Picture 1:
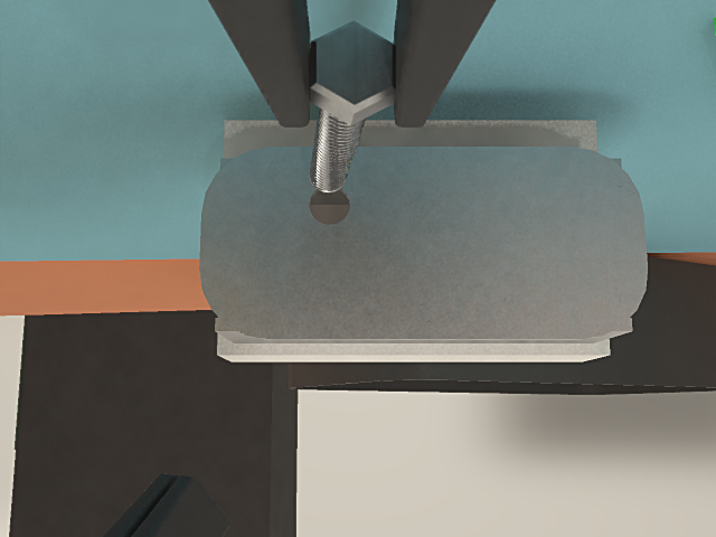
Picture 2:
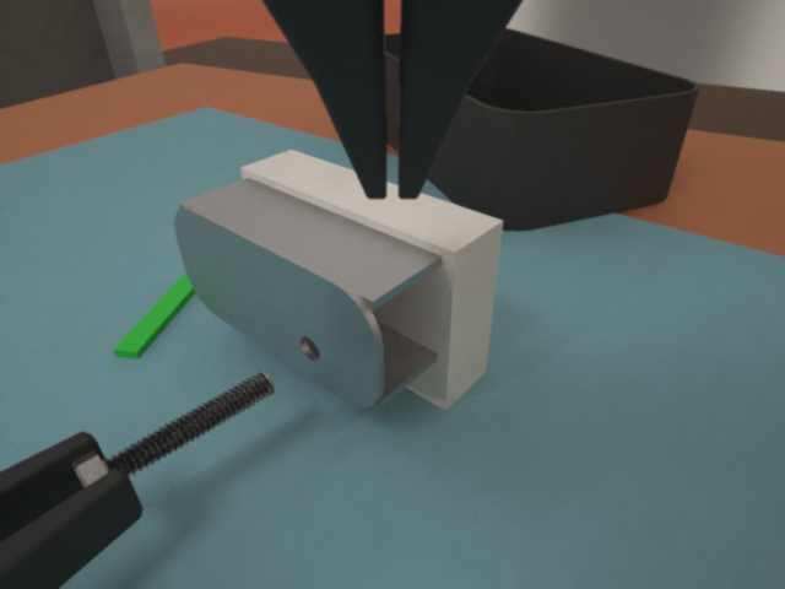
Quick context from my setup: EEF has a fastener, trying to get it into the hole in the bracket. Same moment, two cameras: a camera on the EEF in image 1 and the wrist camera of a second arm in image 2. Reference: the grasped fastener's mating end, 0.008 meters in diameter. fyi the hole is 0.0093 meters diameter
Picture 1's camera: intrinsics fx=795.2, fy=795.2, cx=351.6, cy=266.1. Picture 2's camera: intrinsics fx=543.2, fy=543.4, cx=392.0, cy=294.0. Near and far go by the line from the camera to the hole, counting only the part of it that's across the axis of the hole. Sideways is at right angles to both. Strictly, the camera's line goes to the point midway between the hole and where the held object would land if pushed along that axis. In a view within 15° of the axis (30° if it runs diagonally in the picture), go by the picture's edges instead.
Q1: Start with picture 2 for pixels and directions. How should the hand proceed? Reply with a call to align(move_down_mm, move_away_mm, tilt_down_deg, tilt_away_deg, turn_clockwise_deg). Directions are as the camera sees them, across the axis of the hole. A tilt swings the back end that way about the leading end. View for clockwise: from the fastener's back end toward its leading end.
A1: align(-1.2, -1.3, 4, -4, 0)
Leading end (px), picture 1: (327, 175)
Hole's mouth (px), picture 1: (329, 204)
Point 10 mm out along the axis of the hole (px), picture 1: (328, 192)
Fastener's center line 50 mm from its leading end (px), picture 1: (353, 69)
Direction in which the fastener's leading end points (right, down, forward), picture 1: [-0.10, 0.19, 0.98]
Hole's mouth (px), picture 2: (310, 349)
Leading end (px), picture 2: (268, 382)
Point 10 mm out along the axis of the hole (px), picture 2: (285, 365)
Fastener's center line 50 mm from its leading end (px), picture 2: (92, 482)
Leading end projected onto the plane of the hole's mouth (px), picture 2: (310, 353)
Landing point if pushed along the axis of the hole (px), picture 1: (330, 197)
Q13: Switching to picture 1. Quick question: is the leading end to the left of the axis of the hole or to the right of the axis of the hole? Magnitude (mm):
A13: Right, 0.2 mm
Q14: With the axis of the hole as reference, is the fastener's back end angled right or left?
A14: Right
